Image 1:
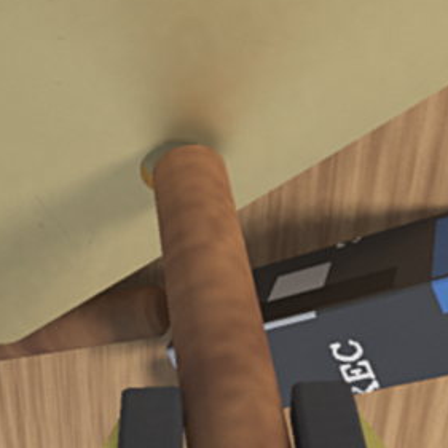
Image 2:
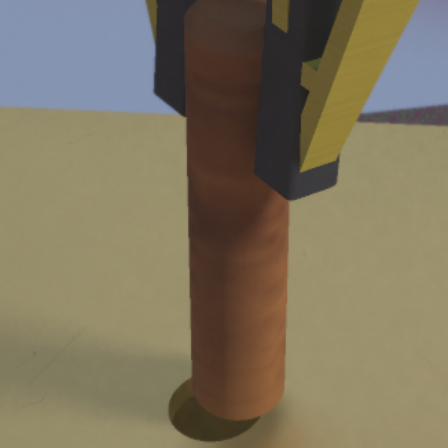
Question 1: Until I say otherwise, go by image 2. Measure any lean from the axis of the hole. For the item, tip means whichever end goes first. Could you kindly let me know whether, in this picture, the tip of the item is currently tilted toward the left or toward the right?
The tip is tilted toward the left.
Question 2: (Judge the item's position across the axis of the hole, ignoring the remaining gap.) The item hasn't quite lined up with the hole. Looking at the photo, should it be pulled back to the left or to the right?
It should be pulled back to the left.
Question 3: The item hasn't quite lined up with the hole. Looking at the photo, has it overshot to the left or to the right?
It has overshot to the right.
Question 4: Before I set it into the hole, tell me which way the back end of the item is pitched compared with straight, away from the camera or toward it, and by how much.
Toward the camera by 4.4°
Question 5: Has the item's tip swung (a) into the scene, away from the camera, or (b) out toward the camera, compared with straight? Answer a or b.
a
